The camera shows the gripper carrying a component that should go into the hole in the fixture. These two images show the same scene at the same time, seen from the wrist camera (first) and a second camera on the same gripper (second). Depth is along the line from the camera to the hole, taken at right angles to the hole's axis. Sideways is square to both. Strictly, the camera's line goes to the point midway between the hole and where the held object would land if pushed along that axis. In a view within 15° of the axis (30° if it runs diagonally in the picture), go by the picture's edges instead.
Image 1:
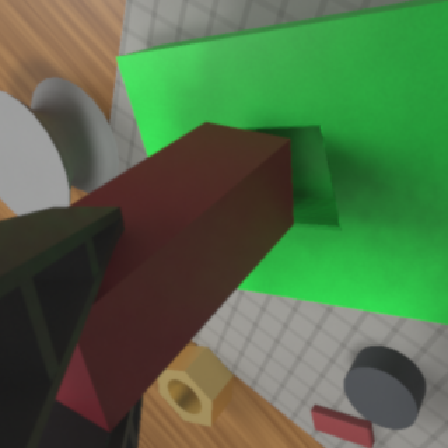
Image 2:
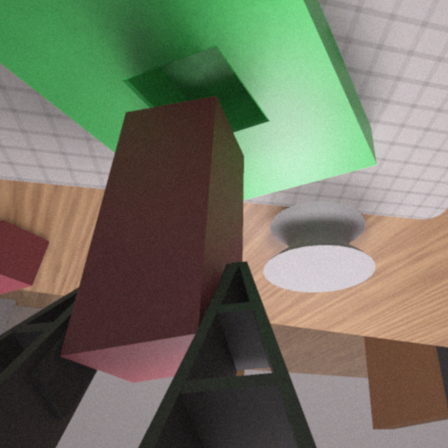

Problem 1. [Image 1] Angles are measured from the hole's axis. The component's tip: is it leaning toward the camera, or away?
toward
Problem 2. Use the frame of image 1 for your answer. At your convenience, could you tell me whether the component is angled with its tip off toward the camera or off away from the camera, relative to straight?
Toward
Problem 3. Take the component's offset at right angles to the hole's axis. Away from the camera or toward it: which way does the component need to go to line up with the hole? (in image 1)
toward
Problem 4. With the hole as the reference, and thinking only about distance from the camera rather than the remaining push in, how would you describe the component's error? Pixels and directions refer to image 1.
Further from the camera than the target
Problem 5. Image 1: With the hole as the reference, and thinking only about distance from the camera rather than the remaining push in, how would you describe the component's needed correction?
Closer to the camera
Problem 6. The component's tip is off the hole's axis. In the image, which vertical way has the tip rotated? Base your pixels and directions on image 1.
Up
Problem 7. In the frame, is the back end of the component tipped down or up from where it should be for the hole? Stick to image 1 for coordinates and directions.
down
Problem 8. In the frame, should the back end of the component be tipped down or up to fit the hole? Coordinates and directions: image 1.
up
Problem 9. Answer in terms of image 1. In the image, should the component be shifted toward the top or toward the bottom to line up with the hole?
Toward the bottom
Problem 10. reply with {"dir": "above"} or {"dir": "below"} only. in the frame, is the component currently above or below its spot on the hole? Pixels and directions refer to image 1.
{"dir": "above"}
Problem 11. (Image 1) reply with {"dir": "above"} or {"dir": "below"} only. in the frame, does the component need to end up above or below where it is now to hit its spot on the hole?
{"dir": "below"}
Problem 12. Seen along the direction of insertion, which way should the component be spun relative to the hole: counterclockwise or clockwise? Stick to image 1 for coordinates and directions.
It should be spun counterclockwise.
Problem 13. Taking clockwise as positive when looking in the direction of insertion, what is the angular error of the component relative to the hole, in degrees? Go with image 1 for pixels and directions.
13°
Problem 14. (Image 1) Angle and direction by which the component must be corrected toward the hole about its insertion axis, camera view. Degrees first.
13° counterclockwise
